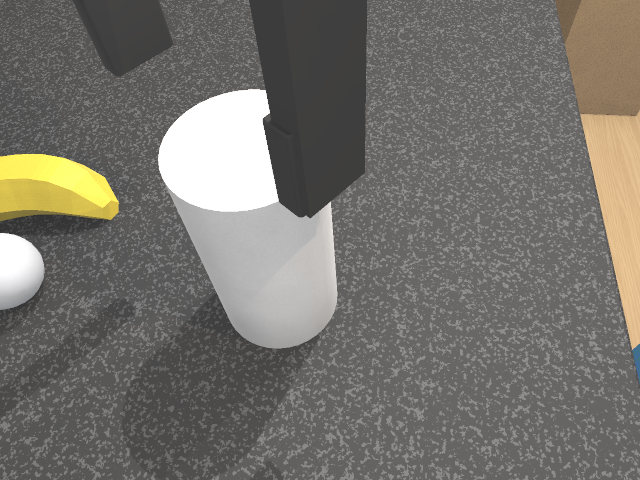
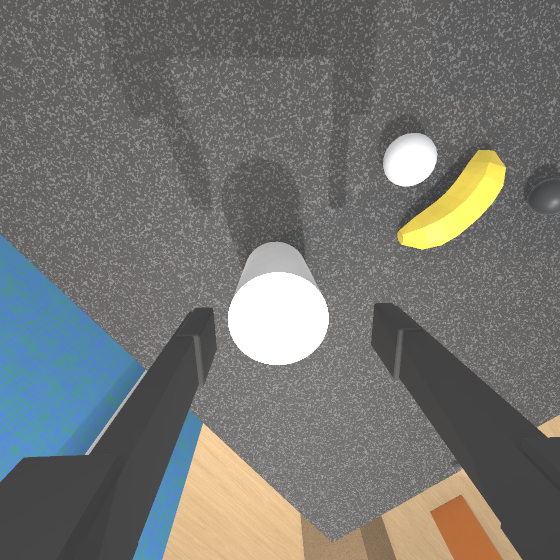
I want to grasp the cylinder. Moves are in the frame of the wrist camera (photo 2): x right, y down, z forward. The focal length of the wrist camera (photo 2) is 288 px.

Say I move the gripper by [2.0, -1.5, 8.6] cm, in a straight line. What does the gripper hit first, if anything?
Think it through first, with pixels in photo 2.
Path of the gripper's tip: [294, 327] to [314, 291]
Height above the table: 11.0 cm to 2.4 cm
After 2.1 cm, a finger hits the cylinder at [231, 318].
Answer: The cylinder

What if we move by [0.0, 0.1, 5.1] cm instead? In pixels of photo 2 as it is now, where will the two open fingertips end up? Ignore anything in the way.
[232, 318] and [348, 314]

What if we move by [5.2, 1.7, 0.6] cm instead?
[317, 359] and [466, 354]
